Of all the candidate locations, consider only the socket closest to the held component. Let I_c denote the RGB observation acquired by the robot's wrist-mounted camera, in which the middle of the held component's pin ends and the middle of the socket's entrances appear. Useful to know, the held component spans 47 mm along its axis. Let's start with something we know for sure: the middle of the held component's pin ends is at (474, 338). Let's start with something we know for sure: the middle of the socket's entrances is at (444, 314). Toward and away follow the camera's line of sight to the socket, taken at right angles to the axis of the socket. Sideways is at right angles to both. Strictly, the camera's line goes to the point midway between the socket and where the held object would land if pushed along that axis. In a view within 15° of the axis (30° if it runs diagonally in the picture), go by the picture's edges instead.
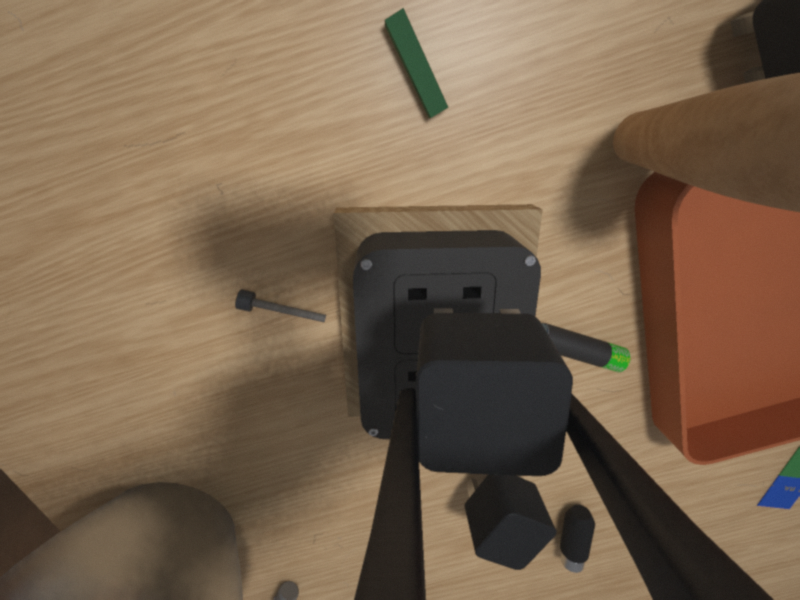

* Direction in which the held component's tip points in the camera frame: [0.08, -0.35, 0.93]
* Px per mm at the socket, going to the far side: 2.2
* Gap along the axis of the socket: 25 mm
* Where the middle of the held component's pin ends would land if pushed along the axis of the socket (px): (460, 309)
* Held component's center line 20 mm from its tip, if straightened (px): (489, 369)
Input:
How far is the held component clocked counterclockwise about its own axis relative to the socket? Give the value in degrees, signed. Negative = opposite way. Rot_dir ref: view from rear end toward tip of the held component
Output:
1
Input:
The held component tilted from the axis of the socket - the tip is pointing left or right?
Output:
Right
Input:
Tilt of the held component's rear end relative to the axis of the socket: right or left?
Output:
Left
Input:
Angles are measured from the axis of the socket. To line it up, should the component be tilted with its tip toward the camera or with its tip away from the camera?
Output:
Tilt it 5° with its tip toward the camera.
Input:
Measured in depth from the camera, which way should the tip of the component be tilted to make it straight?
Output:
Toward the camera
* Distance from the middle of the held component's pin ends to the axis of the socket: 7 mm
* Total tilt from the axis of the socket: 8°
